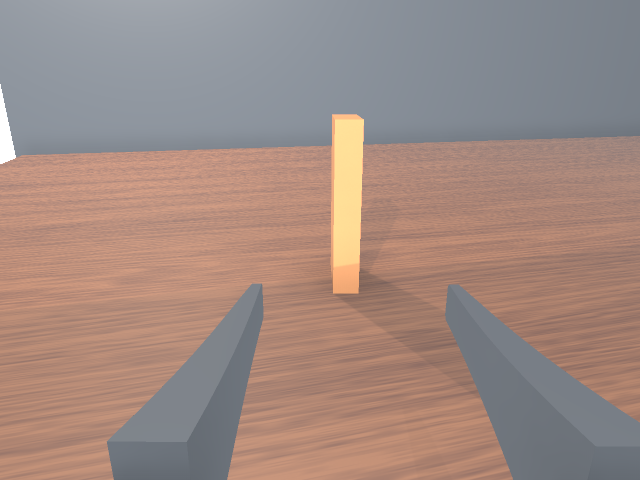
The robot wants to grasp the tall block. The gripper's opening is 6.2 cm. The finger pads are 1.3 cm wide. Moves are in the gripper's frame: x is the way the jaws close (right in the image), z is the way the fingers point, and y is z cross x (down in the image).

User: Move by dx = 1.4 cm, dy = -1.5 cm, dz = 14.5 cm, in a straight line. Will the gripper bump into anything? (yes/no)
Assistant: no

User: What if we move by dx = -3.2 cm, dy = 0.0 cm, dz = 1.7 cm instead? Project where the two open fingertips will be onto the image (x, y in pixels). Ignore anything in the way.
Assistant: (182, 278) and (347, 279)

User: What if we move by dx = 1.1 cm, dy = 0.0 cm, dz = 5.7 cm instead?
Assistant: (303, 244) and (439, 244)

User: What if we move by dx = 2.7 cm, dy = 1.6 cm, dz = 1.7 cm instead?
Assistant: (340, 318) and (502, 319)

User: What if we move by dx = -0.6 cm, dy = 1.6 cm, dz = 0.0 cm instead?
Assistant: (248, 341) and (426, 342)

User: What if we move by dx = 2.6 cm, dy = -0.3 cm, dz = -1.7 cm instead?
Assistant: (340, 315) and (548, 316)

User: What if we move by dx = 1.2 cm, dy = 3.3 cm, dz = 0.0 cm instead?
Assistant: (299, 382) and (471, 384)

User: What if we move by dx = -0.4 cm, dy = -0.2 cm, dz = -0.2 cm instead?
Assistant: (250, 298) and (437, 299)

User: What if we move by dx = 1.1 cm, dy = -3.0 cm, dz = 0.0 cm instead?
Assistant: (292, 212) and (489, 213)
